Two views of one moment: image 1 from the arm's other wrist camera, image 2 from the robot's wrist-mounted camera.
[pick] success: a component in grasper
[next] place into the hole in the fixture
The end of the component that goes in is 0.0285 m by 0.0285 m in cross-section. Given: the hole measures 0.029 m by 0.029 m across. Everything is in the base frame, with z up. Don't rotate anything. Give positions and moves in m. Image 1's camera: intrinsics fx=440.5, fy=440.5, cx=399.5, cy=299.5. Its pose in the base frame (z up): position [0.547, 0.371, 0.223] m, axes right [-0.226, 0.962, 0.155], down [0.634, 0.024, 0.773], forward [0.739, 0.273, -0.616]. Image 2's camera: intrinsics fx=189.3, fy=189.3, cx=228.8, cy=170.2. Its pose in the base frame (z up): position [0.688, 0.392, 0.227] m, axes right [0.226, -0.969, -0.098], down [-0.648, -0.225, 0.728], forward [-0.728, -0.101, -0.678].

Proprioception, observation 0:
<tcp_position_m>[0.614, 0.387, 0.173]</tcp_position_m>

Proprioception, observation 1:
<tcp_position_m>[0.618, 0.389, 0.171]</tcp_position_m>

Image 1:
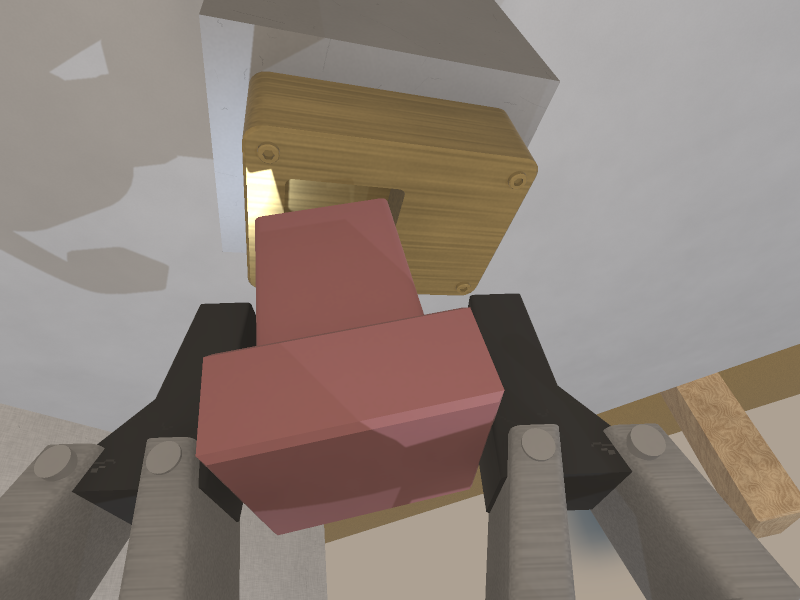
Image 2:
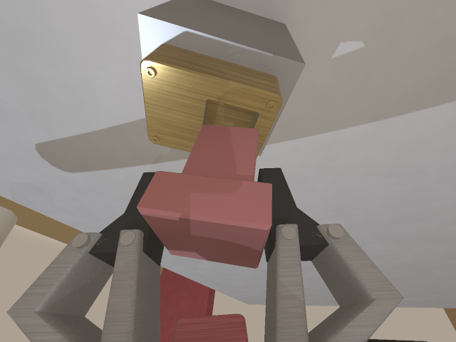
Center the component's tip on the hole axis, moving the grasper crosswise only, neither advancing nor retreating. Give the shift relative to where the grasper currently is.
[0.003, 0.004, 0.000]
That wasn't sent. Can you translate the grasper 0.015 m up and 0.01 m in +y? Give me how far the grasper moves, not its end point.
[0.000, 0.010, 0.015]
